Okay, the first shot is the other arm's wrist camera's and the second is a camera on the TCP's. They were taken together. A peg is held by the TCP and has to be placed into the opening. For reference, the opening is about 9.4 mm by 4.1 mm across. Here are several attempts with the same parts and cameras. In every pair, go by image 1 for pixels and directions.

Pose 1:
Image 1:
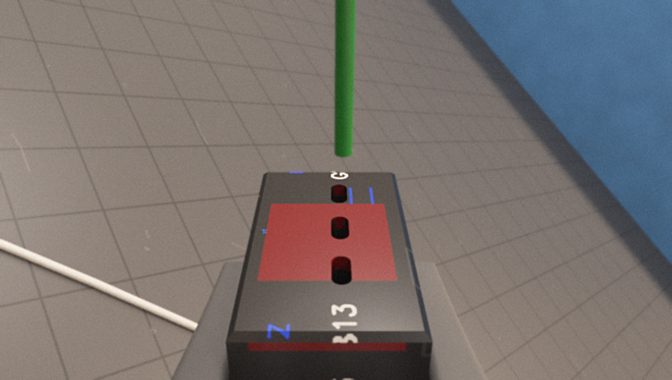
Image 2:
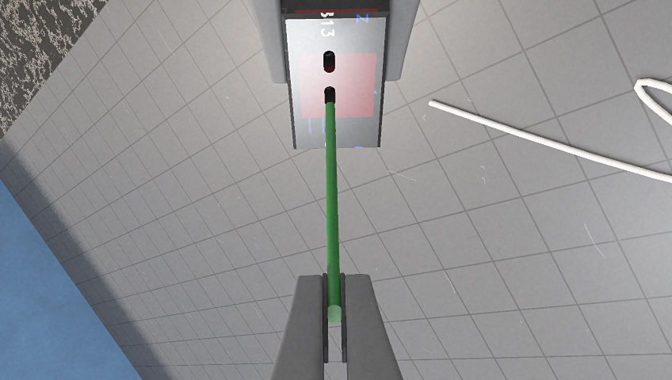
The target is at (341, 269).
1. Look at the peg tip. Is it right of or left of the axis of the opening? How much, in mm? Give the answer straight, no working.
0.0 mm
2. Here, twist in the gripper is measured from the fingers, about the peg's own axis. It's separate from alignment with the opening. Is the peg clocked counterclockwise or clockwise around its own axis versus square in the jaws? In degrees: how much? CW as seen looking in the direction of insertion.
0°
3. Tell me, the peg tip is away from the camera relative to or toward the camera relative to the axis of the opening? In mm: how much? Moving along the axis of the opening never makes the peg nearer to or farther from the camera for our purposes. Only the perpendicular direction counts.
0.0 mm
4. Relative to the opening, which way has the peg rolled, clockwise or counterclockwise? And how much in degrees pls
0°
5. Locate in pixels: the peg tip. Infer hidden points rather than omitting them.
(343, 147)

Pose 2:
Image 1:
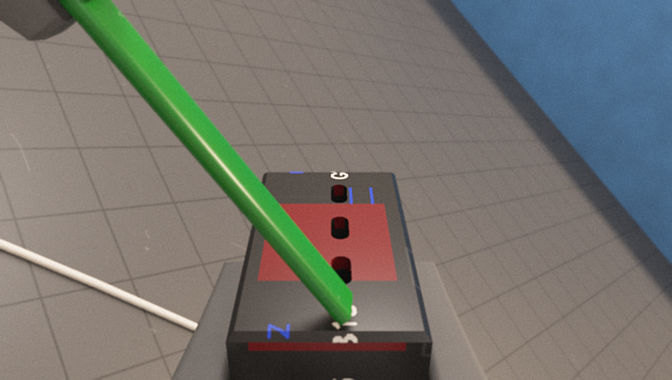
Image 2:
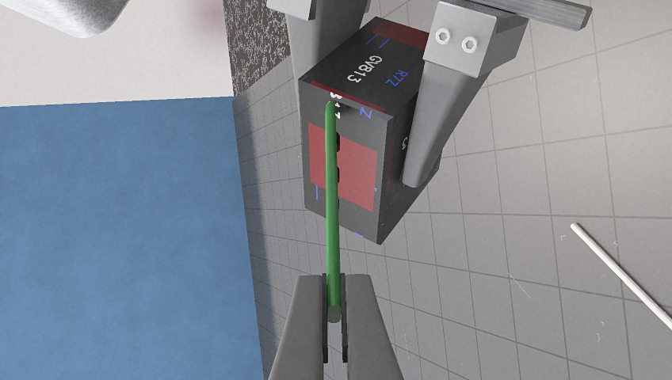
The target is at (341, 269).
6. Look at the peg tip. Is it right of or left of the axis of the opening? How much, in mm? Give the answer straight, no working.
right, 0.8 mm
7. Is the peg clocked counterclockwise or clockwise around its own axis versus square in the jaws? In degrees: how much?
clockwise, 3°
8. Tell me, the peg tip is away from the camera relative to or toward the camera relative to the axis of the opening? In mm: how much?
toward, 13.5 mm
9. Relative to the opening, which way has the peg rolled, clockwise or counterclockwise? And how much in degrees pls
clockwise, 3°
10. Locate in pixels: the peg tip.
(345, 307)
